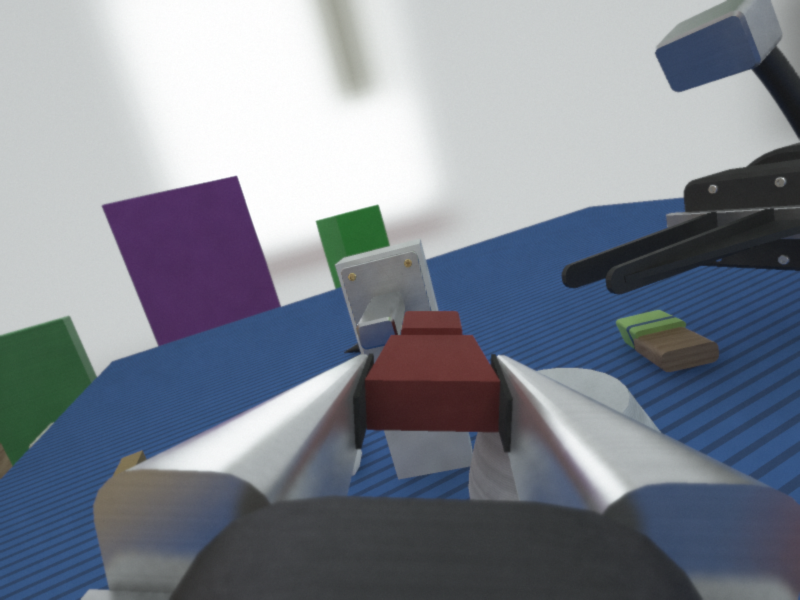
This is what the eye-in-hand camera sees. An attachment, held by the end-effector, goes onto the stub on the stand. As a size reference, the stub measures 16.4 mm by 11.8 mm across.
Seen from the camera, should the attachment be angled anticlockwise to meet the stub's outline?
Yes
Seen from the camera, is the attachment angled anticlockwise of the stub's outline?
No
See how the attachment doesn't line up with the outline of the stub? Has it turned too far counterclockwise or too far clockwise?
clockwise
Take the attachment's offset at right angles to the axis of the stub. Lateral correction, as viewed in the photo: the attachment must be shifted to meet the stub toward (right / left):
Left
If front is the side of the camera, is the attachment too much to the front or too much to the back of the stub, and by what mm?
Too much to the front, 5.6 mm.
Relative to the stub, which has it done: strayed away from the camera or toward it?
toward
